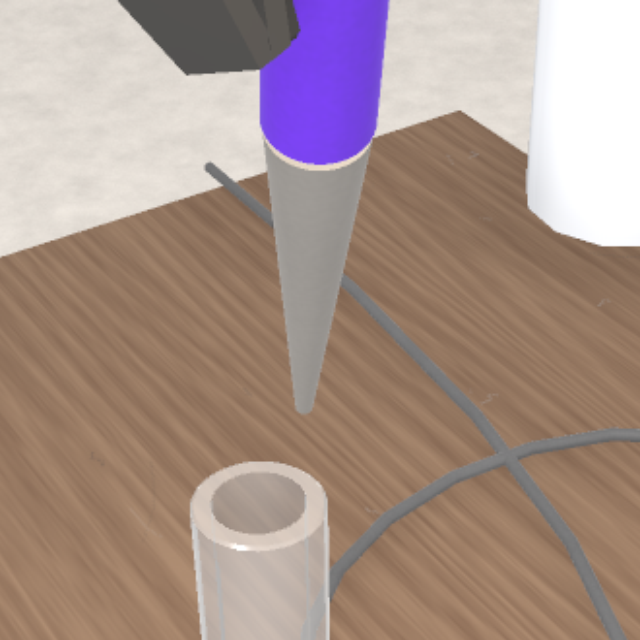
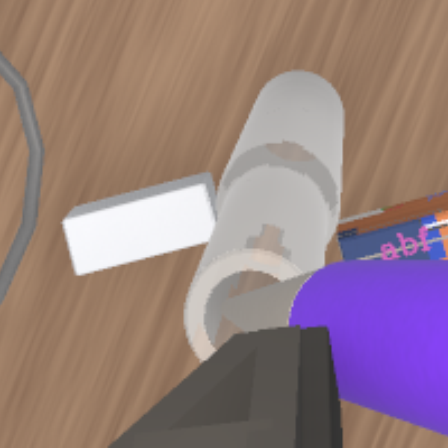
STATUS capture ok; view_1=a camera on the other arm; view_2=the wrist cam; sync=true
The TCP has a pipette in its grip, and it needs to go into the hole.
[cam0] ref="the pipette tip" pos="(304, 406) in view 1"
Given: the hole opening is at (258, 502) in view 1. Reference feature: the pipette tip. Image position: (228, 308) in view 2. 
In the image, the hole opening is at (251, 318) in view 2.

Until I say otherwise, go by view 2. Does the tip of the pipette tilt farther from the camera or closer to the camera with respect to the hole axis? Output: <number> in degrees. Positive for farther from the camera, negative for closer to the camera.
+19

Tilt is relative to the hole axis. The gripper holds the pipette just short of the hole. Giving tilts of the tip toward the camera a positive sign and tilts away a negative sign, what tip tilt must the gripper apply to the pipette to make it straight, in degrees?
+19°

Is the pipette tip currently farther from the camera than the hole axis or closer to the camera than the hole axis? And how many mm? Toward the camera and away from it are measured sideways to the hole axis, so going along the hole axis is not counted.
5.5 mm closer

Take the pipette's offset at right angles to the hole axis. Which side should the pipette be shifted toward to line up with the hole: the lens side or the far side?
the far side

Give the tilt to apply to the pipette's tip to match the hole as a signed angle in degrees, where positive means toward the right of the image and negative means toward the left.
+12°

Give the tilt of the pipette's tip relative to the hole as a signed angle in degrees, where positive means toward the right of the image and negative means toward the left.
-12°
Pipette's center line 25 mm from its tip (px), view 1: (310, 269)
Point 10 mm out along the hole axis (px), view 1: (255, 433)
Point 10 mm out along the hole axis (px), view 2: (244, 348)
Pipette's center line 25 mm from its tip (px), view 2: (284, 317)
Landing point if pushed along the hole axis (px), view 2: (241, 266)
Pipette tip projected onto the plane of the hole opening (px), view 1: (306, 516)
